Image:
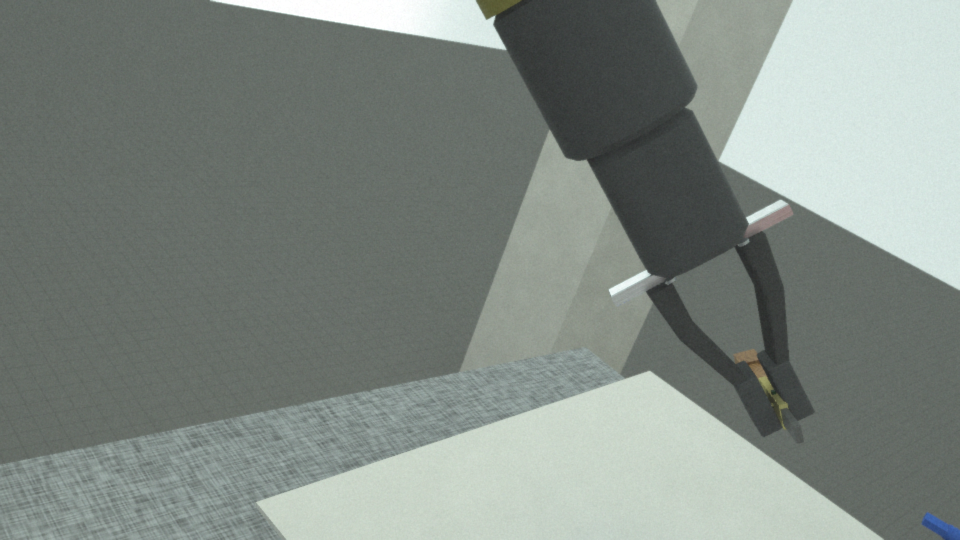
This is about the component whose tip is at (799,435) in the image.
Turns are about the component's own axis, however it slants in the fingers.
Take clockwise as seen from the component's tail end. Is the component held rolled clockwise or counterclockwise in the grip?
Counterclockwise

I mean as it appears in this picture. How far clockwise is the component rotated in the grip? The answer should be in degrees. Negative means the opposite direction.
13.9

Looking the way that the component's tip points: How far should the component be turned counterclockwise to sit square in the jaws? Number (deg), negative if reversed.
-13.9

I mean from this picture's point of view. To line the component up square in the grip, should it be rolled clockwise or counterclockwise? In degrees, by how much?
13.9 degrees counterclockwise

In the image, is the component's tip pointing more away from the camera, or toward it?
Toward
